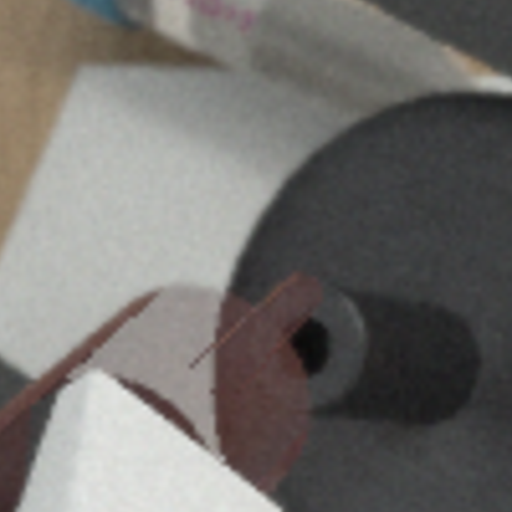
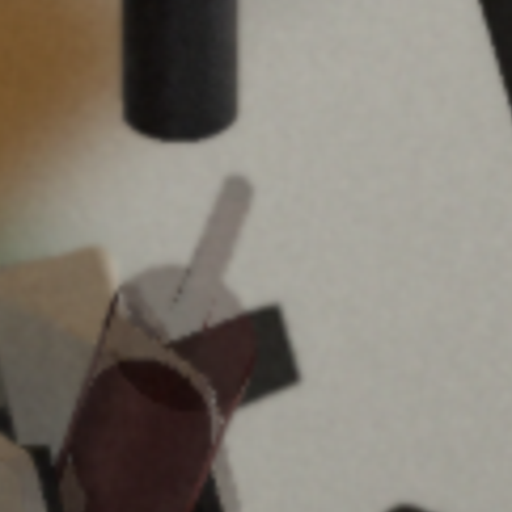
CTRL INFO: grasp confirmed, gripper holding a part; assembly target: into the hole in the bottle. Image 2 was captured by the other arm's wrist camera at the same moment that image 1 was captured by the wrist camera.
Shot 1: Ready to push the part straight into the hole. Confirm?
No. Tilt the part's rear end 21° up in the image and 15° away from the camera, pivoting on its leading end. Shift the part 4.1 mm down in the image and 3.8 mm away from the camera. Then push it straight in.

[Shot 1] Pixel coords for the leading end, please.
(303, 292)

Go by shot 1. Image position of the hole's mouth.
(304, 347)

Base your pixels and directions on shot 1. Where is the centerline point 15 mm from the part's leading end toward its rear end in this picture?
(234, 360)

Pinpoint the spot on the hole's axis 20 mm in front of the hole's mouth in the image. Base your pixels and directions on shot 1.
(158, 327)

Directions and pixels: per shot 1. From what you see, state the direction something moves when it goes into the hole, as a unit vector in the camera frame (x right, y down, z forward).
[0.61, 0.00, 0.79]

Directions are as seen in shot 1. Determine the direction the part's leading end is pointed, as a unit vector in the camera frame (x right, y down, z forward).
[0.41, -0.40, 0.82]

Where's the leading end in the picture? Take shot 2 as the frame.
(238, 188)

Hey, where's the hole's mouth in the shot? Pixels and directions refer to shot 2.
(180, 116)

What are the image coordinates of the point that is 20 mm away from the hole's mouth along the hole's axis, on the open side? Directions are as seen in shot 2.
(182, 325)

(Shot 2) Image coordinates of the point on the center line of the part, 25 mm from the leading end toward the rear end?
(174, 353)

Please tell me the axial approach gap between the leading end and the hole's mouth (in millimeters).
8.0 mm

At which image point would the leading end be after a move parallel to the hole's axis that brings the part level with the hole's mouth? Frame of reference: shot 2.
(238, 104)

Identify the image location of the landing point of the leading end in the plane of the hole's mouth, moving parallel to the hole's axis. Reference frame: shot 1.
(356, 301)

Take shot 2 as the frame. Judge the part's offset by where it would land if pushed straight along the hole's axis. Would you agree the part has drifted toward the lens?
No

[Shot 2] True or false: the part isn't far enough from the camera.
False

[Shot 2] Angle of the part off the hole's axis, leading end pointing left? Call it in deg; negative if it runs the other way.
-14
